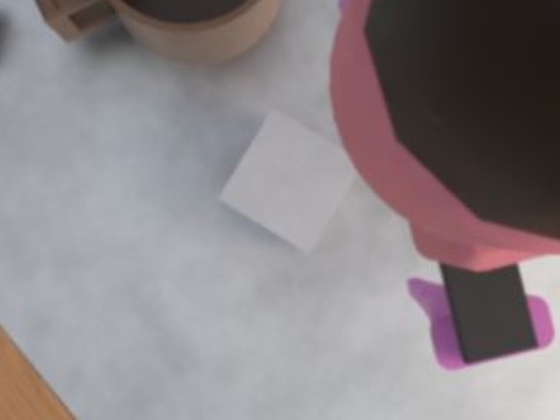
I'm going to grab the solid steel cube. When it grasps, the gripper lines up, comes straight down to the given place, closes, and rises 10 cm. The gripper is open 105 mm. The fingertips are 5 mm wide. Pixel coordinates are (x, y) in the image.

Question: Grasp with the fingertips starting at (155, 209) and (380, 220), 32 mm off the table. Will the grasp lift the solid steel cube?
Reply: No.
